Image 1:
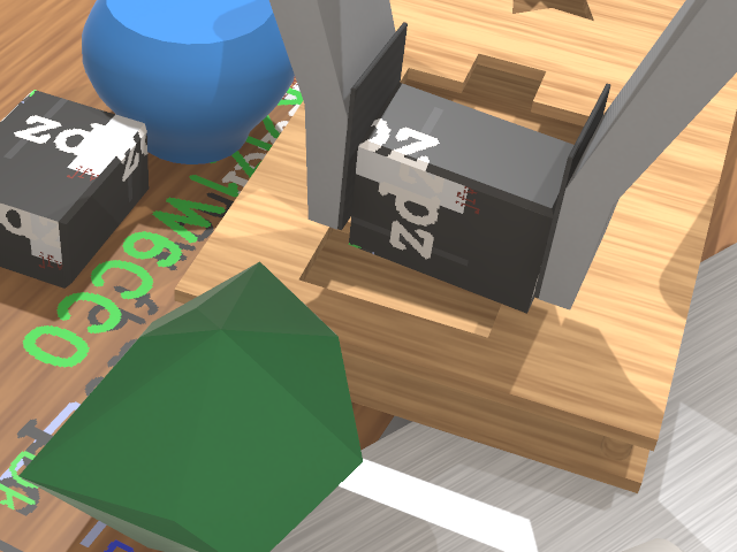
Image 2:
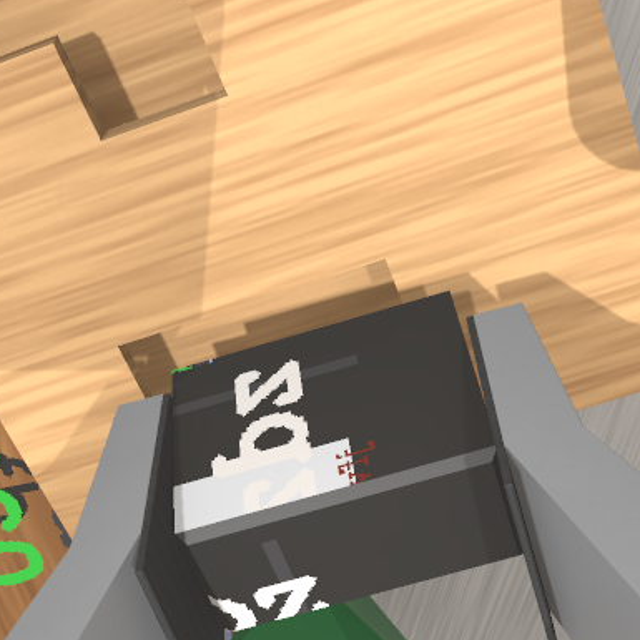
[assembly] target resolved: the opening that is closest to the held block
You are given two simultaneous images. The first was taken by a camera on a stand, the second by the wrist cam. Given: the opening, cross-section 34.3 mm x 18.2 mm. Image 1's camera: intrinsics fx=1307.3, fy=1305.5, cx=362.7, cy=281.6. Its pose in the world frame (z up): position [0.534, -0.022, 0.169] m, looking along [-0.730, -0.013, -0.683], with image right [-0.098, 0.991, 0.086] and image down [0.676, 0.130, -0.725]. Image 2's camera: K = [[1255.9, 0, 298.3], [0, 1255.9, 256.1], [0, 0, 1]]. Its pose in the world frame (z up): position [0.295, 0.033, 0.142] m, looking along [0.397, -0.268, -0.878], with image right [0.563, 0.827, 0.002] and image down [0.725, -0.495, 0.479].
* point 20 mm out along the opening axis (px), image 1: (421, 187)
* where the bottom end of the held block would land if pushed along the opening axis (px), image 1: (447, 282)
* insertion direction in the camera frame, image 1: [-0.09, 0.73, 0.68]
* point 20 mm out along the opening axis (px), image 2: (273, 465)
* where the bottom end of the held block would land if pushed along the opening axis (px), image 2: (326, 339)
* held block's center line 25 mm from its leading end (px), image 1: (473, 148)
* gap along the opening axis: 8.0 mm

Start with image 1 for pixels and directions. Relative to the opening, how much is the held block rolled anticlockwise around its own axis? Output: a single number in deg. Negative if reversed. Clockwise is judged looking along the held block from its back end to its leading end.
-4

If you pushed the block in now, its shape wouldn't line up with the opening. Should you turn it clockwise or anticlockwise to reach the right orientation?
Turn it anticlockwise.
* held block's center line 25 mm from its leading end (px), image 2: (355, 543)
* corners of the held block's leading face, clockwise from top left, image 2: (182, 368), (441, 293), (467, 383), (222, 452)
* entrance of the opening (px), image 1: (408, 275)
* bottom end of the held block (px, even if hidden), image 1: (453, 248)

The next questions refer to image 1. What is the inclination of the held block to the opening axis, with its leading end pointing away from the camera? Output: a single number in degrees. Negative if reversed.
9

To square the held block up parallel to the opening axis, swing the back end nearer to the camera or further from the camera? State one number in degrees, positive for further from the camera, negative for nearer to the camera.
9
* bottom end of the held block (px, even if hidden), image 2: (327, 376)
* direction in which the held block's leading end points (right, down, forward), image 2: [-0.09, -0.59, 0.81]
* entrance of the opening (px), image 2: (276, 363)

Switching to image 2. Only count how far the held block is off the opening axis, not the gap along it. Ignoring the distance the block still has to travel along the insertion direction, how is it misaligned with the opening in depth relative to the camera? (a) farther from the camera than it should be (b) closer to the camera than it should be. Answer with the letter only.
b
